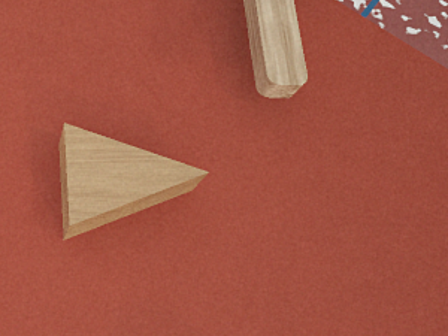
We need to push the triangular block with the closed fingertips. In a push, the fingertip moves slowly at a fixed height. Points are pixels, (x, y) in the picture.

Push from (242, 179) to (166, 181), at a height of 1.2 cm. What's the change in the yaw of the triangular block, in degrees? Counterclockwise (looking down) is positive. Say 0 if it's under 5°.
0
